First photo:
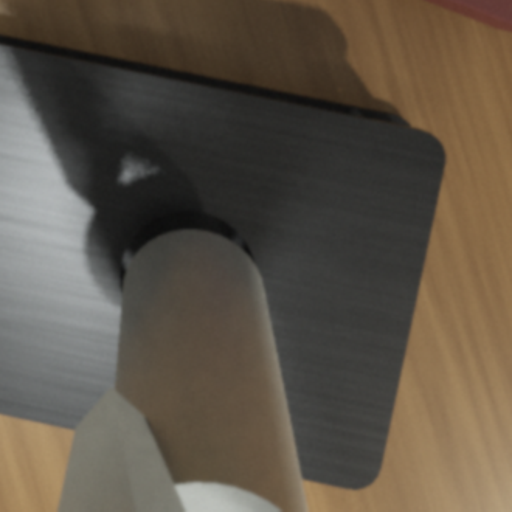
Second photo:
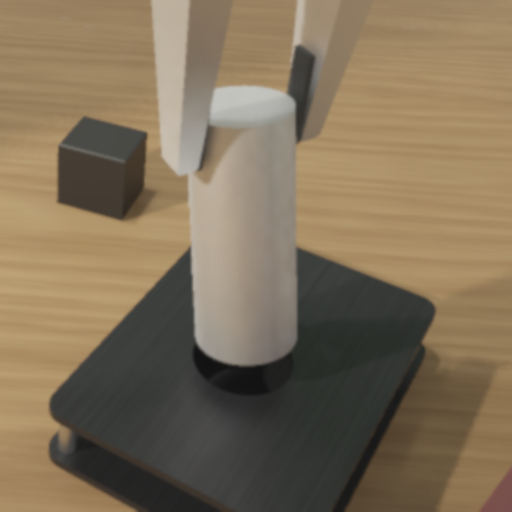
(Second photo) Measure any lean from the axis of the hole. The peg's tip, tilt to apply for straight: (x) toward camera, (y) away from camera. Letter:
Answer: y
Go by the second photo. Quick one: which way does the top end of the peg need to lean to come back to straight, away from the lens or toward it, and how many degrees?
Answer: Toward the lens, 7°
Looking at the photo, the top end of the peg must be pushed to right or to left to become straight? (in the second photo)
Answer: right
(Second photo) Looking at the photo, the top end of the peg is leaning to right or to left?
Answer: left
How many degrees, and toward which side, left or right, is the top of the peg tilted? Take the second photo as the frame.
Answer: 8 degrees, left
